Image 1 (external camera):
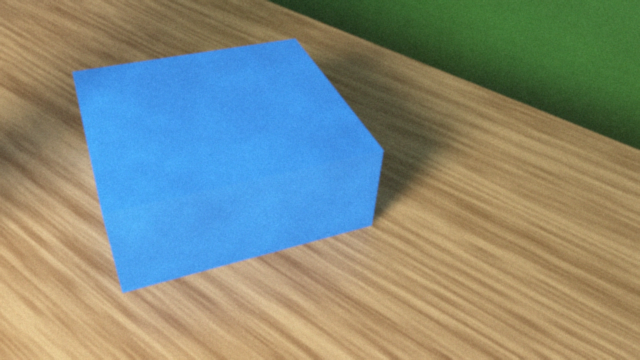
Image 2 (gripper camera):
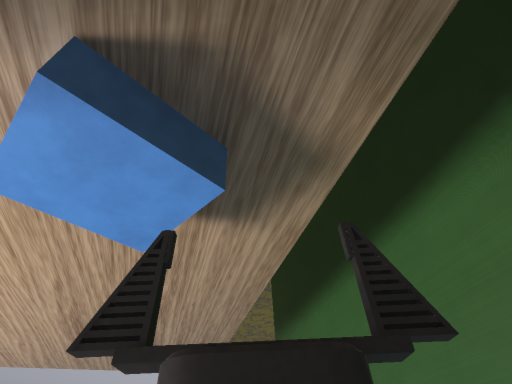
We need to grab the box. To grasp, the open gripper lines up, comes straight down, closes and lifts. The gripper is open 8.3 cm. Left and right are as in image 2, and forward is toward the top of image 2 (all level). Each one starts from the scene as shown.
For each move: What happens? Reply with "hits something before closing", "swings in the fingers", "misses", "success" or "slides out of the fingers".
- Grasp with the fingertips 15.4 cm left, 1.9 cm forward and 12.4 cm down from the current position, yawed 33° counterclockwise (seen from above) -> slides out of the fingers
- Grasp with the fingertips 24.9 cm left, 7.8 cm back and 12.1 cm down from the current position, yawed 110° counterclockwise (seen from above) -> misses
